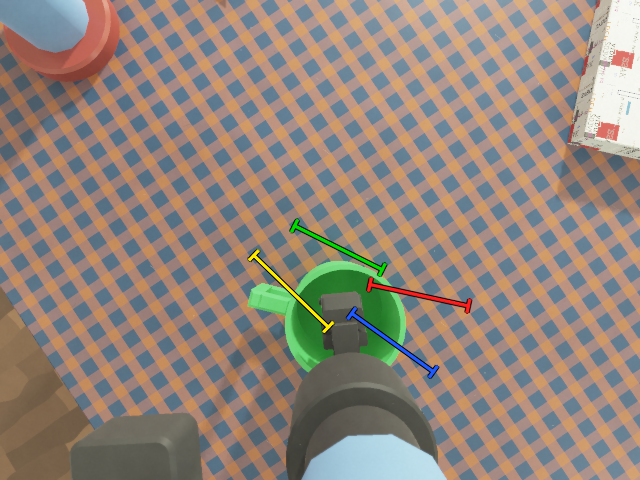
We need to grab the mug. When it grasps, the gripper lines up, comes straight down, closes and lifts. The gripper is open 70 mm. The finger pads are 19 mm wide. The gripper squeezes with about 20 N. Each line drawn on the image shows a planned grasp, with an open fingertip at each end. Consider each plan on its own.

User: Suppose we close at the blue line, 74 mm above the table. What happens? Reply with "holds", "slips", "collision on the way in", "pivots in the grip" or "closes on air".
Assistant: holds

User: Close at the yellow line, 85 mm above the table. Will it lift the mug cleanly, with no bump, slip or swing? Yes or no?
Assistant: Yes
